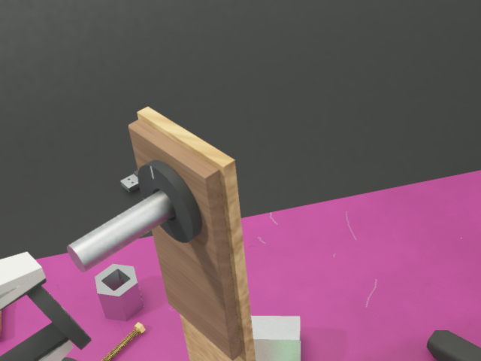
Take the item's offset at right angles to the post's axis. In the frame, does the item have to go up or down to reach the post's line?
It has to go up in the frame.
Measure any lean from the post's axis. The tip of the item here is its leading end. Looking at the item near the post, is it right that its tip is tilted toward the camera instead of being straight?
Yes
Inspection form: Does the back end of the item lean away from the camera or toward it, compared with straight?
The back end leans 11.0° away from the camera.
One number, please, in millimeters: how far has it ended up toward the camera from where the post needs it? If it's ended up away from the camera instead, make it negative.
+2.5 mm
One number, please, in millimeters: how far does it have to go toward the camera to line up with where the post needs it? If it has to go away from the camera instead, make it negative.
-2.5 mm
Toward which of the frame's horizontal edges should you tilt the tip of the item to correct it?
Toward the bottom edge
